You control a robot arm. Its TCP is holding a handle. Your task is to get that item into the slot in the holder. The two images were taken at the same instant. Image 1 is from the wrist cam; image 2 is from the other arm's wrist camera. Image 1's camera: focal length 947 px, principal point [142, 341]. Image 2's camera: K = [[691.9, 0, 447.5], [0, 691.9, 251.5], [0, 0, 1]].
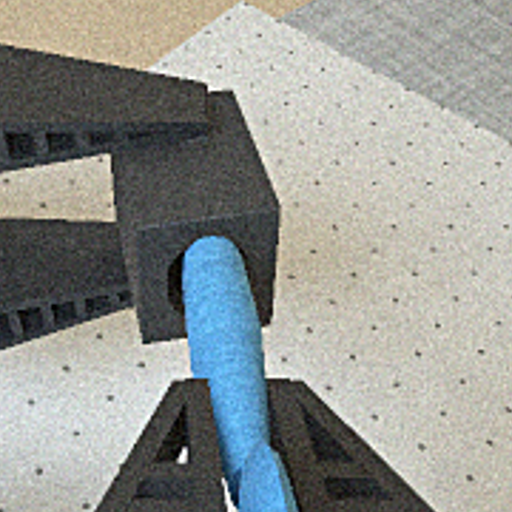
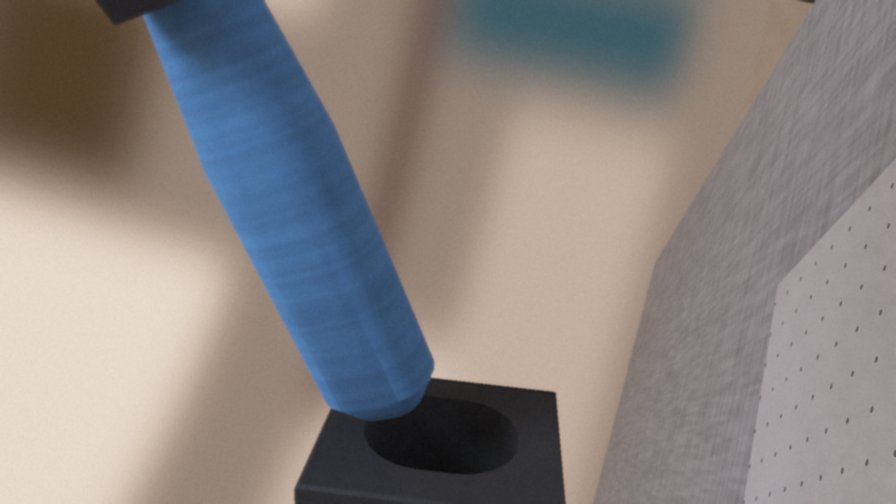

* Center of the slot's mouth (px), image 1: [208, 281]
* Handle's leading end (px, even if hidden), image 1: [210, 268]
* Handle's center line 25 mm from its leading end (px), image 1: [220, 320]
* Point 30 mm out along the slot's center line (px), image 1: [242, 393]
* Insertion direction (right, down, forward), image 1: [-0.16, -0.72, 0.68]
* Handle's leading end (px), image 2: [390, 401]
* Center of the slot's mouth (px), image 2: [441, 431]
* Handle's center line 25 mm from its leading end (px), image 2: [315, 244]
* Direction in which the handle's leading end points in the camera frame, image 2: [0.32, 0.85, 0.42]
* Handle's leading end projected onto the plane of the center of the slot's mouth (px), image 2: [388, 427]
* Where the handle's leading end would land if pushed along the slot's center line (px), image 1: [206, 254]
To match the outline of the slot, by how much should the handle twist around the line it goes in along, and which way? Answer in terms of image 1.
Anticlockwise, 4°.
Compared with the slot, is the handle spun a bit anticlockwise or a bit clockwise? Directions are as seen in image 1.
clockwise
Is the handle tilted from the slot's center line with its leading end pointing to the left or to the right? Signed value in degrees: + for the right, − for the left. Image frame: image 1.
2
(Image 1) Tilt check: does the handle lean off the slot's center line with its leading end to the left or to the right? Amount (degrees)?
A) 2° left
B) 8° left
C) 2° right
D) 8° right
C
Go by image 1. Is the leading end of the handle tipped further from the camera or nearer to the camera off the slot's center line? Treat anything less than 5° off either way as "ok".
Further
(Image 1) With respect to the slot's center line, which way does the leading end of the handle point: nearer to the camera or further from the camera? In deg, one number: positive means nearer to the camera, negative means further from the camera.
-23
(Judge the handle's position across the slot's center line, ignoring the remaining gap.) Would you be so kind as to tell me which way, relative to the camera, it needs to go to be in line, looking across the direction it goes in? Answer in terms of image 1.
Away from the camera
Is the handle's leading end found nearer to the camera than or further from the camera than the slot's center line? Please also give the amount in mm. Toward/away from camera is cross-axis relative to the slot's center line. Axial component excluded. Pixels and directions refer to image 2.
0.3 mm further
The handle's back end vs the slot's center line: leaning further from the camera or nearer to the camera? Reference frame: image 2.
Nearer
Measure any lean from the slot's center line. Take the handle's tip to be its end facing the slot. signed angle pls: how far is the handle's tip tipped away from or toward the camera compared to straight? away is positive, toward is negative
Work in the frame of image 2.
+6°
